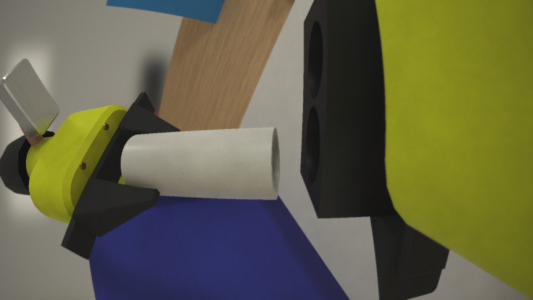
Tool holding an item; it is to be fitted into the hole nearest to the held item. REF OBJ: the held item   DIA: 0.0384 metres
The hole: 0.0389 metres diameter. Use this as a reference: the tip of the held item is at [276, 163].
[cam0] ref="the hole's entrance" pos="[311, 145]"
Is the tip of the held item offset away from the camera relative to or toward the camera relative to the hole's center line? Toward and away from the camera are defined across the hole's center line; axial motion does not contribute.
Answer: away

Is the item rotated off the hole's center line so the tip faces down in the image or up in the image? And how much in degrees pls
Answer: up, 2°

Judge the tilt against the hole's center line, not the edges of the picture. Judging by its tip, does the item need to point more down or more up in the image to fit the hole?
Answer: down

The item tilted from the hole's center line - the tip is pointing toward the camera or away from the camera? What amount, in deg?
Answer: toward, 8°

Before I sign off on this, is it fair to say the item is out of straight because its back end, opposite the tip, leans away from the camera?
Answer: Yes

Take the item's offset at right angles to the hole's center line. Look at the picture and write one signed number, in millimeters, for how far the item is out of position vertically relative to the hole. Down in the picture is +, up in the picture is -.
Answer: +9.7 mm

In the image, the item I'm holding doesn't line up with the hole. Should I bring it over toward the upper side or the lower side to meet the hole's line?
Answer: upper
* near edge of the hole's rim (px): [320, 143]
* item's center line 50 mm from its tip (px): [190, 164]
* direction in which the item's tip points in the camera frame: [0.99, -0.01, -0.16]
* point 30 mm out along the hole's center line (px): [251, 144]
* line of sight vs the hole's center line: 80°
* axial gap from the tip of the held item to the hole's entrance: 17.3 mm
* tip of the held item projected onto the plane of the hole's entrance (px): [308, 164]
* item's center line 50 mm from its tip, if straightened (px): [185, 161]
